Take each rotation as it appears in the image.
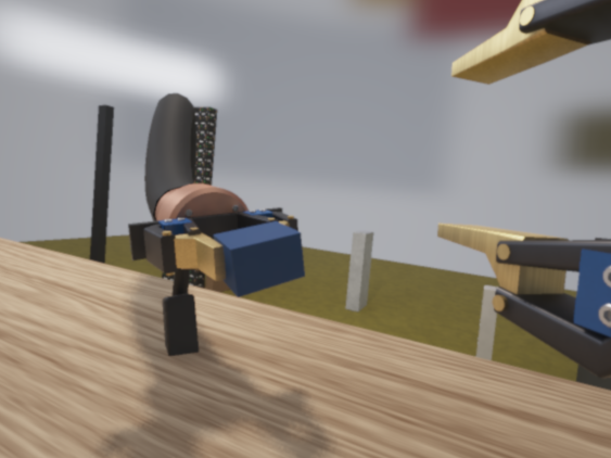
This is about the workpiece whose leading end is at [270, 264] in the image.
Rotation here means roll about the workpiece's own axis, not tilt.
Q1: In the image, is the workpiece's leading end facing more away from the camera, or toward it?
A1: Toward
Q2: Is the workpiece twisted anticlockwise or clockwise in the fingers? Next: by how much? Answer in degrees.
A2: 5 deg anticlockwise
